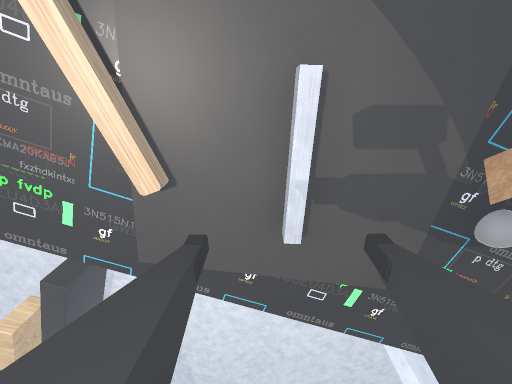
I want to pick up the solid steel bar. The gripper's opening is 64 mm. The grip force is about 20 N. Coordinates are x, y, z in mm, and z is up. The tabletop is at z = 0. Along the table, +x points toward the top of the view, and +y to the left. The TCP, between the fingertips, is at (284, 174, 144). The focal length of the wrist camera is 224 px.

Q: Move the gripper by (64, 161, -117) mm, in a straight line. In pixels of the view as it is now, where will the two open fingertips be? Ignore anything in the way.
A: (33, 87) and (112, 85)

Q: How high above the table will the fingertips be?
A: 27 mm

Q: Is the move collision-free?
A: Yes
